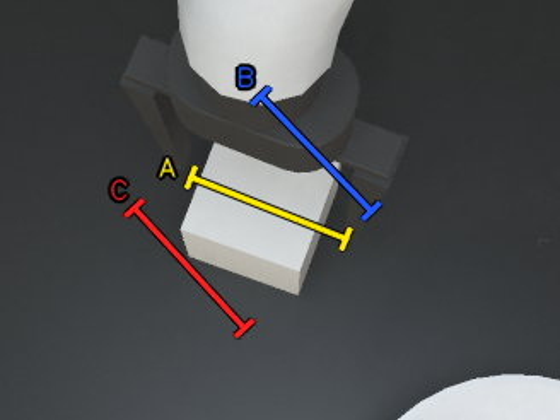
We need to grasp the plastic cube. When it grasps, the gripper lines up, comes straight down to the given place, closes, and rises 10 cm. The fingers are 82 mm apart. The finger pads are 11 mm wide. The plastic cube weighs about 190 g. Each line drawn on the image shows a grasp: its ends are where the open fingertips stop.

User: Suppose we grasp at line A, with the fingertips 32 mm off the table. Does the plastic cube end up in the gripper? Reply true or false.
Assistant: true
